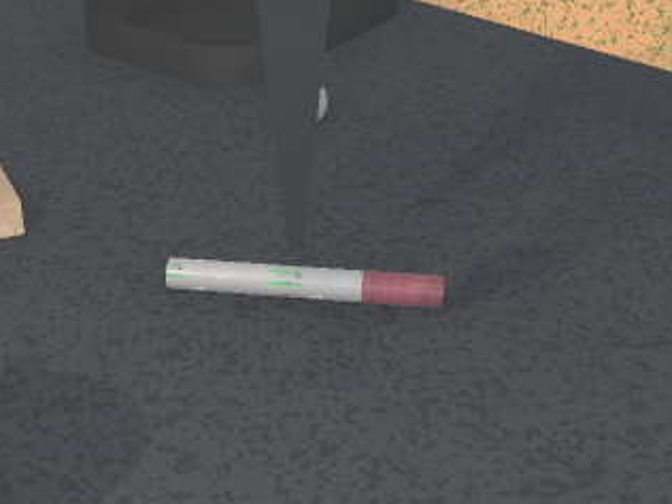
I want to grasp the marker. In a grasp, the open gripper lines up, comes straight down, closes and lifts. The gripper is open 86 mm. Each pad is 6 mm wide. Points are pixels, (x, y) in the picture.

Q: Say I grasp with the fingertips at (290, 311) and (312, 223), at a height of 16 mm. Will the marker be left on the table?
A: Yes
